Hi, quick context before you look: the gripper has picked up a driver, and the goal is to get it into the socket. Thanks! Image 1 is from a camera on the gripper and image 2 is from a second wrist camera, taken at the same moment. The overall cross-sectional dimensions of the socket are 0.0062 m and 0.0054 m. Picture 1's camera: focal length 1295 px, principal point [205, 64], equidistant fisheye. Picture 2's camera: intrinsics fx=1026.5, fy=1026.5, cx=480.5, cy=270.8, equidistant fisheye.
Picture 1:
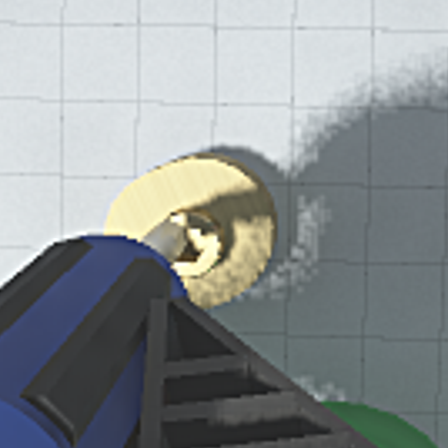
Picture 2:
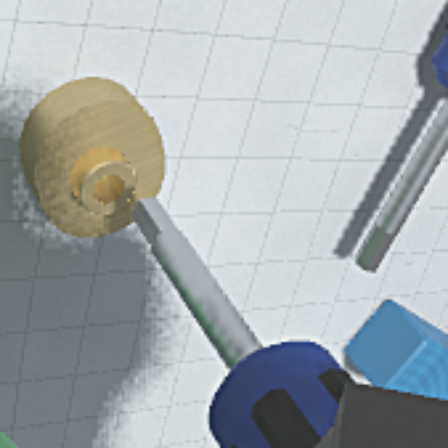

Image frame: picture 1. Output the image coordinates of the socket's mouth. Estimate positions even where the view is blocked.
[186, 245]
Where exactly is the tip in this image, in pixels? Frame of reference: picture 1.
[168, 236]
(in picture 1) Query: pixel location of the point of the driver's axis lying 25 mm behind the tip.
[139, 274]
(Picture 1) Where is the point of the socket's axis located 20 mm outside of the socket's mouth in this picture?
[165, 269]
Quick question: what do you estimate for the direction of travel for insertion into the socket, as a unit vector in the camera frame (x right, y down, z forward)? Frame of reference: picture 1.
[0.13, -0.03, 0.99]
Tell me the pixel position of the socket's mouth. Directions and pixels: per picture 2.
[109, 189]
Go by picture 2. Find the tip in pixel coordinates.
[145, 210]
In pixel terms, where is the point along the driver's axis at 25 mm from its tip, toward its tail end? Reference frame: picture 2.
[207, 302]
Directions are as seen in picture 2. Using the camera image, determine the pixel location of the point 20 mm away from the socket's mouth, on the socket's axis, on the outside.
[156, 255]
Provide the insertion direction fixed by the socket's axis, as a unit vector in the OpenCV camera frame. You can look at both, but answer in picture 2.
[-0.61, -0.56, 0.56]
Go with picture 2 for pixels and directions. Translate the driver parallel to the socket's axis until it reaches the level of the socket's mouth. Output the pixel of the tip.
[125, 182]
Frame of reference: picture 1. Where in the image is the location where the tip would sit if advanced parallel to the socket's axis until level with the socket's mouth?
[178, 227]
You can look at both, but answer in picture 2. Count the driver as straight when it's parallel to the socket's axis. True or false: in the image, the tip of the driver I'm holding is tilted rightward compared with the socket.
True
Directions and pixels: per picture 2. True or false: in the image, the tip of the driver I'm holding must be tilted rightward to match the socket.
False
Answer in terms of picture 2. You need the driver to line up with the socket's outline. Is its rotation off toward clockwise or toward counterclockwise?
It's off toward clockwise.
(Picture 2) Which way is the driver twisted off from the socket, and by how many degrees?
Clockwise, 17°
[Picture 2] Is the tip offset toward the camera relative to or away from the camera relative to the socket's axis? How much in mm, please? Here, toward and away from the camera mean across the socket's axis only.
0.9 mm away
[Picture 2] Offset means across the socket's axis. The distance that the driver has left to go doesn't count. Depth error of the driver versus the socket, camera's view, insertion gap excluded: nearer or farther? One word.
farther
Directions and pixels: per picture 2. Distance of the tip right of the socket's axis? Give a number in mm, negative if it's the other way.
+2.9
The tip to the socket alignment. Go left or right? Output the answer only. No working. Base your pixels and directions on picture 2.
Left
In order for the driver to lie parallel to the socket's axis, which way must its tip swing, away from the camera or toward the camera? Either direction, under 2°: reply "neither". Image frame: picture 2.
neither
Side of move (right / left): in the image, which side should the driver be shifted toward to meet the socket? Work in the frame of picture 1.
Right
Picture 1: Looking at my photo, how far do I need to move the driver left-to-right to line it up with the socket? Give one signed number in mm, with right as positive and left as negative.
+1.3 mm
